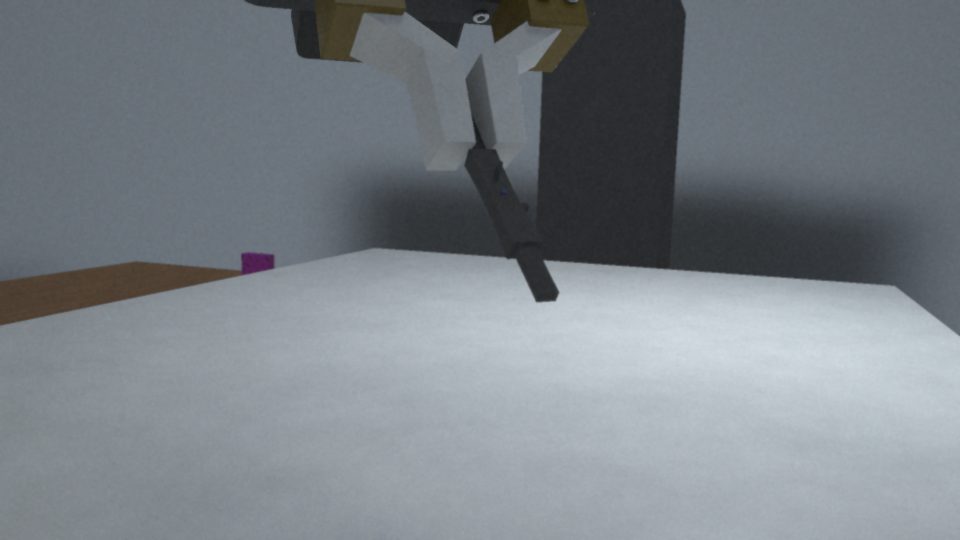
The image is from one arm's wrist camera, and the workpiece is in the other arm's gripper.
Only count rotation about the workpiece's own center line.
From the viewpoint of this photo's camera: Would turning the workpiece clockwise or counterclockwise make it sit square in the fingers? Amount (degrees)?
0.0°
